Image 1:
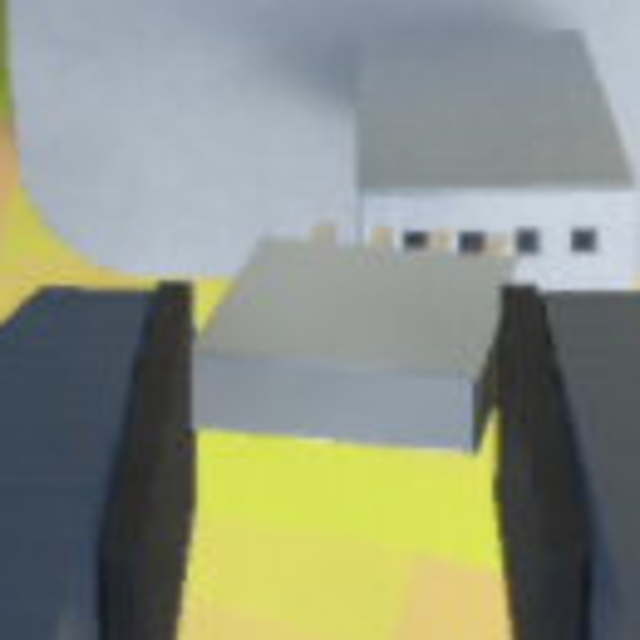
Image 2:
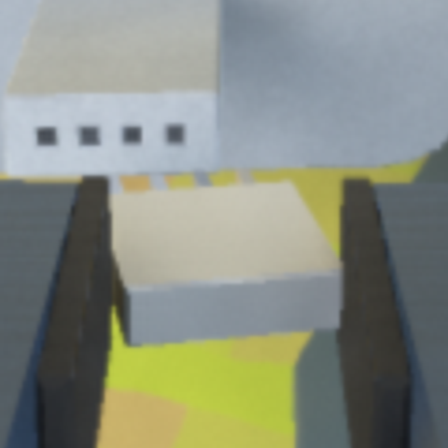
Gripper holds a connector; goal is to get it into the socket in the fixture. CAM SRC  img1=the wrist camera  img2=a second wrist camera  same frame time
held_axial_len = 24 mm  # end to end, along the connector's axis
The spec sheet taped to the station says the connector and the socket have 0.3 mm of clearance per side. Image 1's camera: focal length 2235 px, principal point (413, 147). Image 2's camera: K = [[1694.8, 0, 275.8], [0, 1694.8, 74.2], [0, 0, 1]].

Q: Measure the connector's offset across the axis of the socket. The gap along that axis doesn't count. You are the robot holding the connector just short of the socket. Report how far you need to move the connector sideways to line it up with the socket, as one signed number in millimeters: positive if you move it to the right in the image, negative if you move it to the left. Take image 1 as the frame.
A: +5 mm
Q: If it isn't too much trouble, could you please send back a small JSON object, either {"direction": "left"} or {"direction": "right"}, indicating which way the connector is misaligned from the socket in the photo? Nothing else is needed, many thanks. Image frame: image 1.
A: {"direction": "left"}
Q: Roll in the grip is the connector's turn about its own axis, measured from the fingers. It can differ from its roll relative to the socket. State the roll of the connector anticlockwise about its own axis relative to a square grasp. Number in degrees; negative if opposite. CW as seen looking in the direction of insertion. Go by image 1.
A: 0
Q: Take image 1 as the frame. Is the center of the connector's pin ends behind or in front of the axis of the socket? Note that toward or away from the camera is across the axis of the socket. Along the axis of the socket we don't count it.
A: in front
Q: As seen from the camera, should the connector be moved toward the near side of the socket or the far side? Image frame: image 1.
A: far
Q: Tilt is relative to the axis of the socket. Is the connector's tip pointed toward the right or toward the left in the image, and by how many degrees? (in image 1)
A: Toward the right, 11°
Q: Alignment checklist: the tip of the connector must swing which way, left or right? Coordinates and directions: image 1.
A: left
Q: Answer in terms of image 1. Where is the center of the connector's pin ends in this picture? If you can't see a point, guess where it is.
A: (413, 235)
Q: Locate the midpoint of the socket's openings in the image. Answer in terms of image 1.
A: (499, 243)
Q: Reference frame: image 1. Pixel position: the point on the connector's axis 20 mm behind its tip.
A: (347, 369)
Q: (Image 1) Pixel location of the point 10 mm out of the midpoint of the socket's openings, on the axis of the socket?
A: (509, 304)
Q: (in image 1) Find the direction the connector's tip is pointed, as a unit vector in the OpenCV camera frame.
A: [0.17, -0.31, 0.93]
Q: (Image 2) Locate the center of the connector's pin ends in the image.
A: (177, 177)
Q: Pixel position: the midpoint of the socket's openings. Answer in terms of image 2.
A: (111, 136)
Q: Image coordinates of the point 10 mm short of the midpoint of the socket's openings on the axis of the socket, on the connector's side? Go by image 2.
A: (102, 182)
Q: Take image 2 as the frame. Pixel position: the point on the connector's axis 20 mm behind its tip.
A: (224, 282)
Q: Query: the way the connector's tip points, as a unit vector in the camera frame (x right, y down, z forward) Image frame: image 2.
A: [-0.22, -0.31, 0.93]
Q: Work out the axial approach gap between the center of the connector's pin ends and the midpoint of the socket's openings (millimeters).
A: 4 mm
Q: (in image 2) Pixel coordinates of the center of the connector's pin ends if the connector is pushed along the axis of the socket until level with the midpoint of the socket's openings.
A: (178, 159)
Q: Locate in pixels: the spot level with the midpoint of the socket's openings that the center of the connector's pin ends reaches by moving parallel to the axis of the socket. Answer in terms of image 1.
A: (411, 212)
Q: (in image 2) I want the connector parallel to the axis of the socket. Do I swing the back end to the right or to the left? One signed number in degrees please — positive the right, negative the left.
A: -11
